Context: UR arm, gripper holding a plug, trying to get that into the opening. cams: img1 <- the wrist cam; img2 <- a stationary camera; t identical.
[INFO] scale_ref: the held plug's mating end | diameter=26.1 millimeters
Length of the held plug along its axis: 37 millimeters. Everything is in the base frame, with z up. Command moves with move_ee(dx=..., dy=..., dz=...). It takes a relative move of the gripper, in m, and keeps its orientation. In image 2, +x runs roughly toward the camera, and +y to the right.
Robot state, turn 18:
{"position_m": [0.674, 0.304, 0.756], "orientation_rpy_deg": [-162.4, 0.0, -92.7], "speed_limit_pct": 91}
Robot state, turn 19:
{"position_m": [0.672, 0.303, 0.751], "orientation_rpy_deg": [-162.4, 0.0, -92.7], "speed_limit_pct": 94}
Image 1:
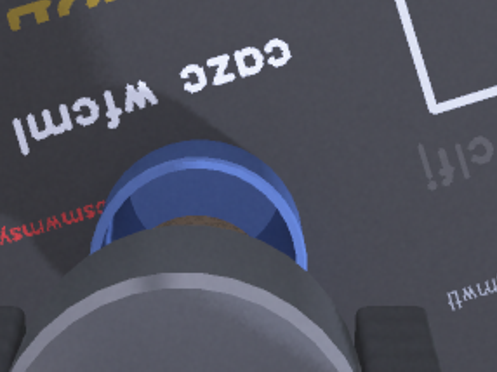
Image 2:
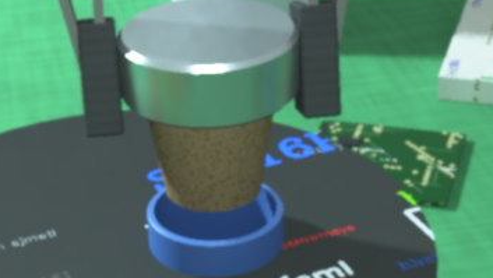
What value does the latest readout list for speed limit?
94%

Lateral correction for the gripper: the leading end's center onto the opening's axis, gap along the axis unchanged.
move_ee(dx=0.002, dy=0.000, dz=0.000)
